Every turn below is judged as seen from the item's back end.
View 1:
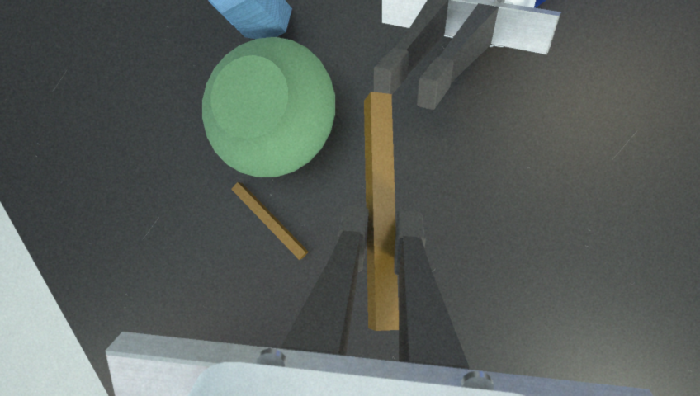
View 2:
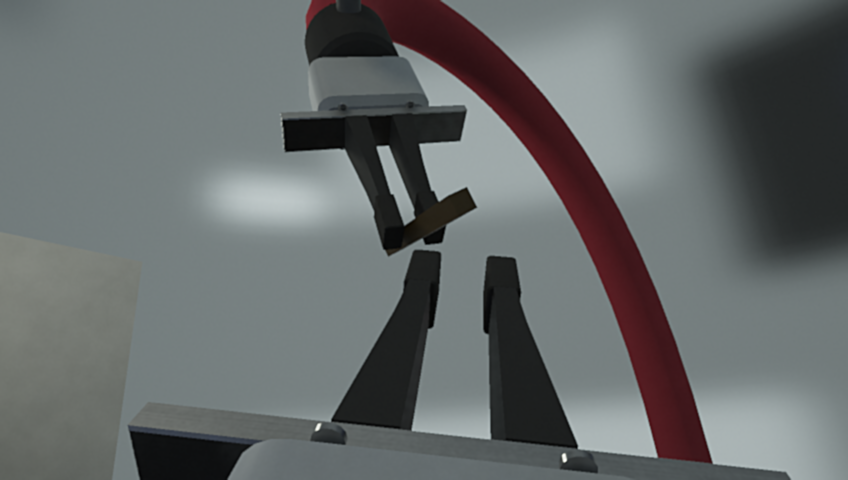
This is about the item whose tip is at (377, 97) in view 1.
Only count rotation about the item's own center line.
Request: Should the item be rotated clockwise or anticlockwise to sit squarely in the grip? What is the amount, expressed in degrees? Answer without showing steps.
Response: 19° anticlockwise

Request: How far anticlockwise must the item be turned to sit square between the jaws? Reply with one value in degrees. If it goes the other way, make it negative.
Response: 19
